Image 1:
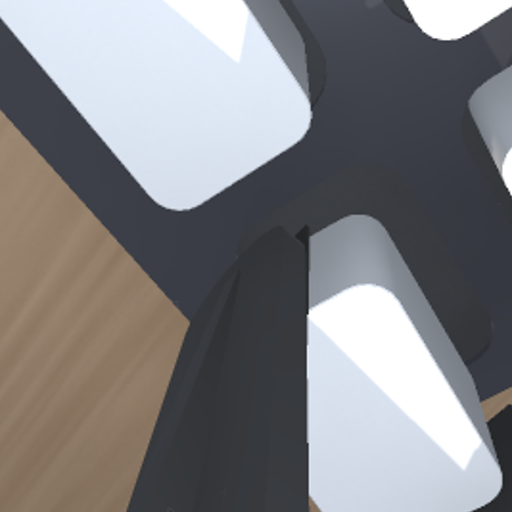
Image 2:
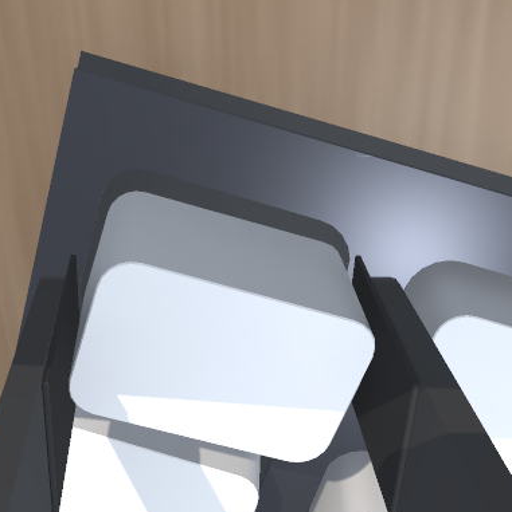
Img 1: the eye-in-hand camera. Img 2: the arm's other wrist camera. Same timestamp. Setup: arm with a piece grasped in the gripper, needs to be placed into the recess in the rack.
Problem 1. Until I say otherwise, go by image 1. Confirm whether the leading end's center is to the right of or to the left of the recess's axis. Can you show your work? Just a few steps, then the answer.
Leading end at [360, 342], recess at [370, 297]
Gap along the axis ≈ 11.8 mm
Pushed straight in, it lands at [355, 305]
Its miss has a component of 15.7 px to the left
Scale that way ≈ 5.45 px/mm
Offset = 15.7 / 5.45 = 2.9 mm
Answer: left
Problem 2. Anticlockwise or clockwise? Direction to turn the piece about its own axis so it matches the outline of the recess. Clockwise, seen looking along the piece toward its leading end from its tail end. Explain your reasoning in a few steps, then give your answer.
Across its leading end, its midline runs from [293, 377] to [430, 306]
Matched to the recess, that would run from [295, 379] to [429, 303]
So it's rolled about 2° clockwise
Answer: anticlockwise
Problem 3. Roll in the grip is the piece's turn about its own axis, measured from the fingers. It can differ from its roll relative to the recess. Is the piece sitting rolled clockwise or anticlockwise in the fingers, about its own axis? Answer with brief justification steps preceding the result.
Across its leading end, its midline runs from [293, 377] to [430, 306]
Square in the fingers, that would run from [307, 391] to [417, 289]
So it's rolled about 16° clockwise
Answer: clockwise
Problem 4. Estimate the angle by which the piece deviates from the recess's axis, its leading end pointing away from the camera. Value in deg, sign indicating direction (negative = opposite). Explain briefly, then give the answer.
If it were straight, the piece would be seen about 36° from end-on
It's seen about 28° from end-on
Its tail end leans 36 - 28 = 8° nearer to the camera, so its leading end points further from the camera
Answer: +8
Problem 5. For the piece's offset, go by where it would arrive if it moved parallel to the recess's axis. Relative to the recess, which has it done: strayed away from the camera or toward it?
away
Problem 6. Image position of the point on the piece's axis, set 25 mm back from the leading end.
[367, 420]
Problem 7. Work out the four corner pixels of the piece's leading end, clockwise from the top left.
[227, 282], [370, 202], [484, 398], [352, 461]
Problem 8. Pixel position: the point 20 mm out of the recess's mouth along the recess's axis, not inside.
[380, 362]
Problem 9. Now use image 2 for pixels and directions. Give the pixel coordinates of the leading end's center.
[211, 285]
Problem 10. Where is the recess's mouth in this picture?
[210, 275]
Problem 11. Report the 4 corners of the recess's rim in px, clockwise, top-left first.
[109, 158], [362, 232], [303, 381], [72, 314]
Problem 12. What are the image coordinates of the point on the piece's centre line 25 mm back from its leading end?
[218, 359]
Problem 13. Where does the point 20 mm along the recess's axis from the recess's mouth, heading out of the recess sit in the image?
[202, 319]
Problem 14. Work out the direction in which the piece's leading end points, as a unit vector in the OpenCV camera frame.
[0.01, -0.50, 0.87]
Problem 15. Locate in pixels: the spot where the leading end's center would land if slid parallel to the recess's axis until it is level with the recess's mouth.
[215, 260]
